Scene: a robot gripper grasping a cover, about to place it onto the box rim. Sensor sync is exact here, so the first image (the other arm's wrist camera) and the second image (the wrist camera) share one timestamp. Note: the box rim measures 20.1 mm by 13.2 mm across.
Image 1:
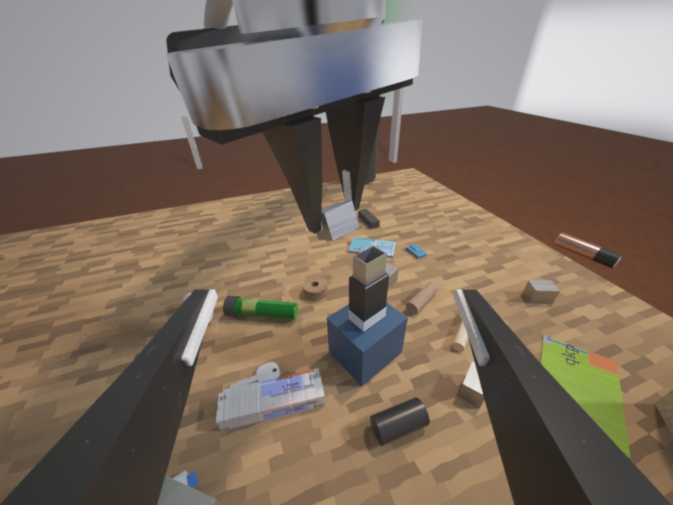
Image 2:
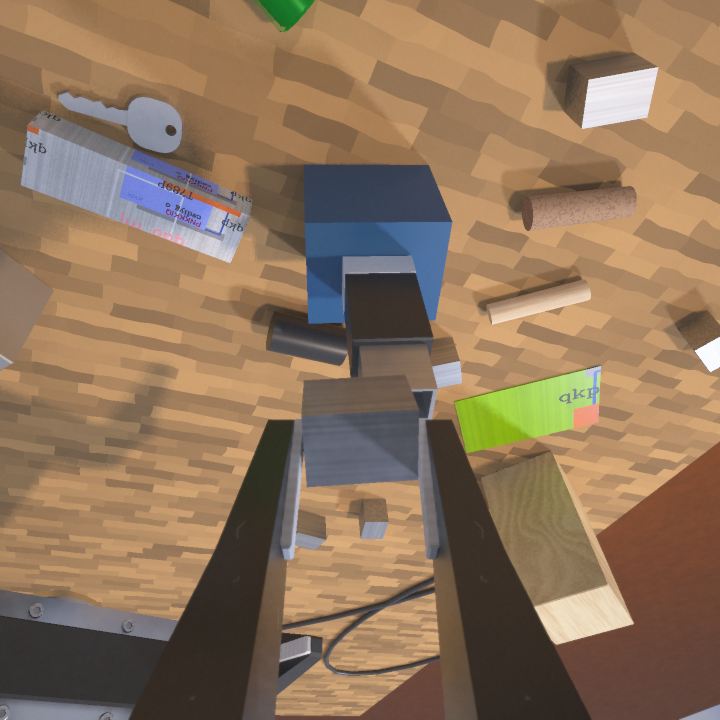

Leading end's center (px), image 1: (338, 233)
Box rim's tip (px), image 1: (370, 254)
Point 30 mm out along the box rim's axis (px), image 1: (372, 215)
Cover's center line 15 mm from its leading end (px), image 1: (332, 212)
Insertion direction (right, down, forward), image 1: [0.03, 0.81, 0.59]
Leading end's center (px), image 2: (355, 409)
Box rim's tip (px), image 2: (399, 406)
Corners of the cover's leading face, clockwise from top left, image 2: (303, 379), (405, 374), (405, 436), (308, 442)
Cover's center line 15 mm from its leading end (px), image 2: (360, 440)
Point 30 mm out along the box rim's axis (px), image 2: (416, 499)
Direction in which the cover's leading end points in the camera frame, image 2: [-0.07, -0.35, 0.93]
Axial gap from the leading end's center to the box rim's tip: 15 mm
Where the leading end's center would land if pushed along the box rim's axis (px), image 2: (351, 365)
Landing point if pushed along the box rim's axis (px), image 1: (339, 252)
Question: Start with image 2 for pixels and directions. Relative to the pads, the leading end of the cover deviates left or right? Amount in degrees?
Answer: Left, 4°
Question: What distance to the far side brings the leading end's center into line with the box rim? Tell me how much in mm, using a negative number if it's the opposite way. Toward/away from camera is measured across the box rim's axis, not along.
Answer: 18
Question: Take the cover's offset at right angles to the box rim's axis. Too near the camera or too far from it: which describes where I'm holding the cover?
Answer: Too near the camera.
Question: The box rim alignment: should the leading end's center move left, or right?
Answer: Right
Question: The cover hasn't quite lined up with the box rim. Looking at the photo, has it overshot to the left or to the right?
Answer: It has overshot to the left.
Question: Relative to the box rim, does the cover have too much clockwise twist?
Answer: No.
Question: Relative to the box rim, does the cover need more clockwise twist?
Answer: Yes.
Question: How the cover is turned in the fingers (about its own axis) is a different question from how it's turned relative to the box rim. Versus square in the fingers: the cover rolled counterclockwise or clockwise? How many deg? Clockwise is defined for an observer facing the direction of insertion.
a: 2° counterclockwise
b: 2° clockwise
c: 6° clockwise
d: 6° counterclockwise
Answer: a
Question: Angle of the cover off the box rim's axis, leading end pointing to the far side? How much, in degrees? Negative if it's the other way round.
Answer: 23
